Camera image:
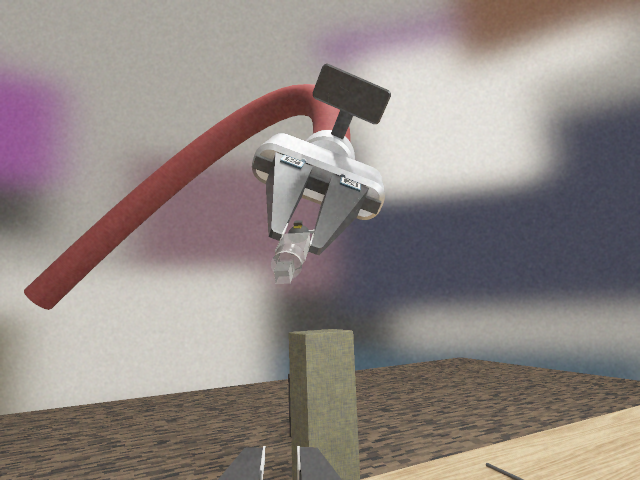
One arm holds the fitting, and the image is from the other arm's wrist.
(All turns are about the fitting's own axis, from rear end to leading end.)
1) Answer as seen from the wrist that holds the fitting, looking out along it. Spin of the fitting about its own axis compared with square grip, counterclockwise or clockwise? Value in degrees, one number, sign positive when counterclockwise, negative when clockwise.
-25
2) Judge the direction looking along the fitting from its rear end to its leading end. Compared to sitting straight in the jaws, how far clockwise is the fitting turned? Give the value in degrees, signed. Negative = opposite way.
25
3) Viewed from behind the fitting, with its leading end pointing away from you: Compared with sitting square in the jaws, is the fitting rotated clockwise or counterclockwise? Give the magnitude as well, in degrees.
clockwise, 25 degrees
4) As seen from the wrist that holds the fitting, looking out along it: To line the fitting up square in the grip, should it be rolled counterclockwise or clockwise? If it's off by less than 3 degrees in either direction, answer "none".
counterclockwise
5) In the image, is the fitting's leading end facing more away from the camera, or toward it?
toward
